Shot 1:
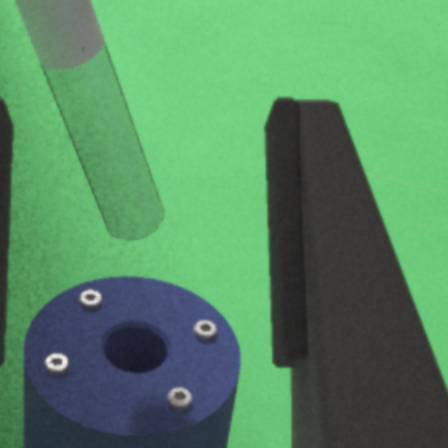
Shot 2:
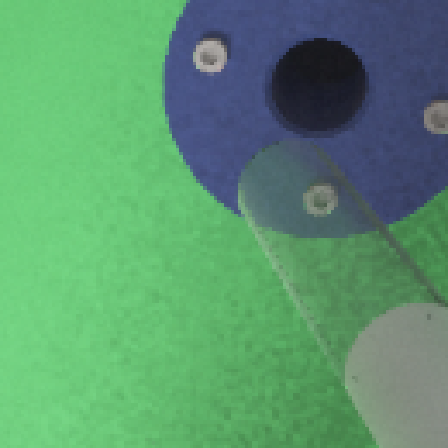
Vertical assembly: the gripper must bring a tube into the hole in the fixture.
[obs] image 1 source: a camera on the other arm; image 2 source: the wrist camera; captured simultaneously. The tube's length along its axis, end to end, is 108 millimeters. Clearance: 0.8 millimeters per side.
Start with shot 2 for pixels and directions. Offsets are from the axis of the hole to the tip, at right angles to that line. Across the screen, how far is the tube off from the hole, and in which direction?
4 mm to the left

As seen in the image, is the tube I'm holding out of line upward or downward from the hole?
downward

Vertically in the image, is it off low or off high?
Low

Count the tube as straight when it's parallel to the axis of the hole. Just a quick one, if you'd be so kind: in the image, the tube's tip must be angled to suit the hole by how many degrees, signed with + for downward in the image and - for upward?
+8.7°

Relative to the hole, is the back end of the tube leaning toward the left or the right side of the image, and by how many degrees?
Toward the right side, 17.2 degrees
